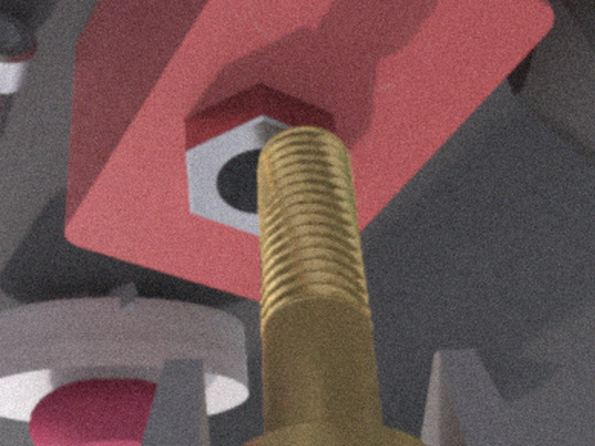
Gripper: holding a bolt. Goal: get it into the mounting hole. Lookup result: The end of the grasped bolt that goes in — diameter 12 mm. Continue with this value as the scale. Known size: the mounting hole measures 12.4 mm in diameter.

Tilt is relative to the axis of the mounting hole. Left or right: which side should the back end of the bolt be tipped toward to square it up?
Right
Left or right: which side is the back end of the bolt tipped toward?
Left
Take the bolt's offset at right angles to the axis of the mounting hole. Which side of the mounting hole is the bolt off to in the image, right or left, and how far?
Right, 6 mm
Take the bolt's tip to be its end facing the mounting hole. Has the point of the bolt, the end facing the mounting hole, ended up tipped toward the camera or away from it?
Away from it
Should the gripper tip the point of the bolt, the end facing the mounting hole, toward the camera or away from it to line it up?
Toward the camera
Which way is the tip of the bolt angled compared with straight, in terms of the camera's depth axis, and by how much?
Away from the camera, 8°
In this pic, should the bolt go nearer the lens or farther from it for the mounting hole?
Farther
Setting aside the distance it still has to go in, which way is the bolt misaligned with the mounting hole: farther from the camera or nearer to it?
Nearer
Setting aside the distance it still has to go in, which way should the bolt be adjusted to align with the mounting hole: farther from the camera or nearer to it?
Farther
